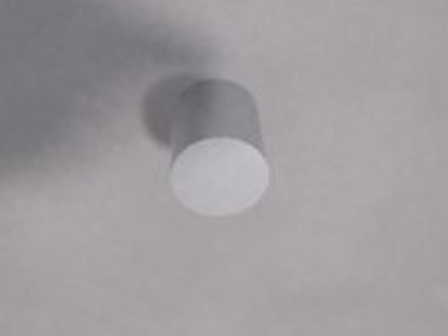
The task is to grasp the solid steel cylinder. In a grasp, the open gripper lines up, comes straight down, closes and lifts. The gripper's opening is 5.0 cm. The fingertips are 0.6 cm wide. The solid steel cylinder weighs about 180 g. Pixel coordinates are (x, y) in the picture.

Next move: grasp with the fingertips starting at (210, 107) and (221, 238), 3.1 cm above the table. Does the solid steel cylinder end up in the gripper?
Yes
